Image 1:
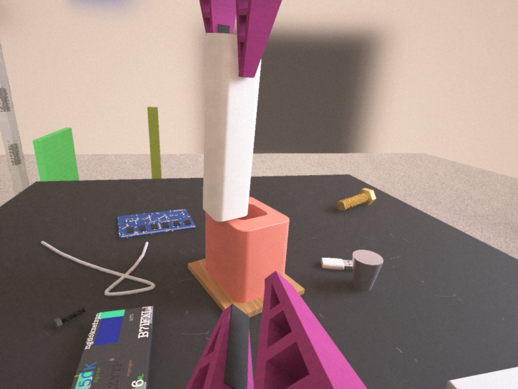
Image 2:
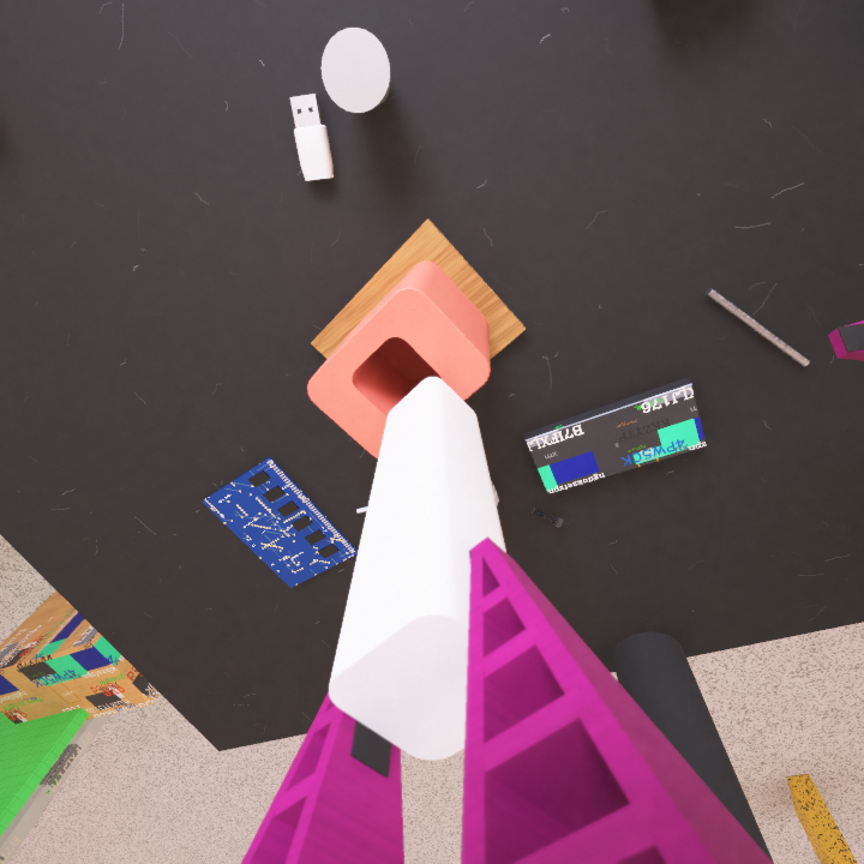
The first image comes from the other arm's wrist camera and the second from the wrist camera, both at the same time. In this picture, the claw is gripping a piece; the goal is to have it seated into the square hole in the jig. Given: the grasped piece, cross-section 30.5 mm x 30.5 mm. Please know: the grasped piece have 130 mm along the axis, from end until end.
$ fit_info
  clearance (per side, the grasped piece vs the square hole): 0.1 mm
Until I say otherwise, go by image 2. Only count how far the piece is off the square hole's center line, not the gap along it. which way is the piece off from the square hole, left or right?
right
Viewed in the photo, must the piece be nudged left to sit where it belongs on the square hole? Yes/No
Yes
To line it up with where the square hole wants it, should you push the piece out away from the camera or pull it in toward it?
Pull in
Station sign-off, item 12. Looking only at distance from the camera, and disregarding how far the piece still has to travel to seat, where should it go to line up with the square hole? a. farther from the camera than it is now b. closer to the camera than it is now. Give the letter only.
b
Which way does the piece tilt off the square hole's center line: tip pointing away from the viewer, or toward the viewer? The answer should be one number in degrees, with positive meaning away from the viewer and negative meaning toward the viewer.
+4.8
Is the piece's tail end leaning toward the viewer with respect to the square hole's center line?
Yes
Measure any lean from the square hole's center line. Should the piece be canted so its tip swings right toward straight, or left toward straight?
Right
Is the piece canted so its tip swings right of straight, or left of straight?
Left
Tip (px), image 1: x=224, y=210
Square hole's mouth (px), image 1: x=245, y=211
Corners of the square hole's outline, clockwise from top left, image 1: x=222, y=208, x=250, y=203, x=270, y=214, x=240, y=221
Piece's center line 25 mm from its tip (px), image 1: x=226, y=183
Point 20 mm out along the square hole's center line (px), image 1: x=246, y=189
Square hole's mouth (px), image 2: x=396, y=381
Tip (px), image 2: x=432, y=419
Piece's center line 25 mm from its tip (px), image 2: x=432, y=445
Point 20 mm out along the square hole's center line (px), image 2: x=388, y=400
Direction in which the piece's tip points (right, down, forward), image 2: [0.00, -0.41, 0.91]
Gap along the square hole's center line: 0.0050 m
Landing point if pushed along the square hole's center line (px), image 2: x=433, y=414
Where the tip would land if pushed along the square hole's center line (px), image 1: x=224, y=216
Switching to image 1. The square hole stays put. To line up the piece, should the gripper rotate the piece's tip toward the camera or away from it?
Rotate the tip 5.9° toward the camera.
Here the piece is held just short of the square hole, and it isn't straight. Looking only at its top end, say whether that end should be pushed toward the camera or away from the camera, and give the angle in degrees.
Away from the camera, 5.9°
